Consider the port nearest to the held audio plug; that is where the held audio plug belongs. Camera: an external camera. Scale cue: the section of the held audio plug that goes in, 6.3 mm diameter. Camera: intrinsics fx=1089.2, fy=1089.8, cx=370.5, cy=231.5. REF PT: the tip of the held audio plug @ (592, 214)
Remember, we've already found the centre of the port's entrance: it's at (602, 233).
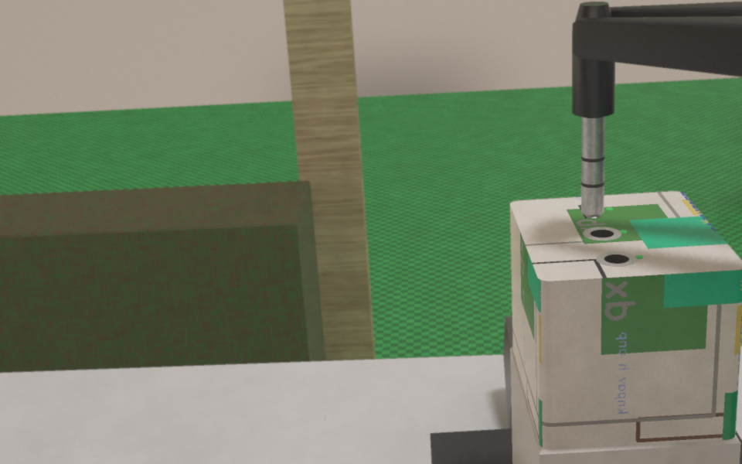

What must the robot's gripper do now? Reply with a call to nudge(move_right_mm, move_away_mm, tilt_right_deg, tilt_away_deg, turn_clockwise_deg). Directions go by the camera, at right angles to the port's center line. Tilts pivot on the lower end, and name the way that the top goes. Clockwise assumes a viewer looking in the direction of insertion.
nudge(2.7, 0.3, 0, 0, 0)
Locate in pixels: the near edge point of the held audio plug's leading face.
(592, 217)
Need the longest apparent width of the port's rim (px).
24 px
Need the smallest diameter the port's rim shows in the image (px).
8 px
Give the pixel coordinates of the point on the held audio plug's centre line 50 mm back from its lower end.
(593, 39)
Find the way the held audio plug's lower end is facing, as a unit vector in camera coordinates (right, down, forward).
[0.06, 0.94, 0.35]
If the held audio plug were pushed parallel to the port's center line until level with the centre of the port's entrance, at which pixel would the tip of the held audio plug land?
(592, 234)
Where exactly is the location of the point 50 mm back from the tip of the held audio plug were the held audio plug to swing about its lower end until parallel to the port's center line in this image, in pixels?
(593, 40)
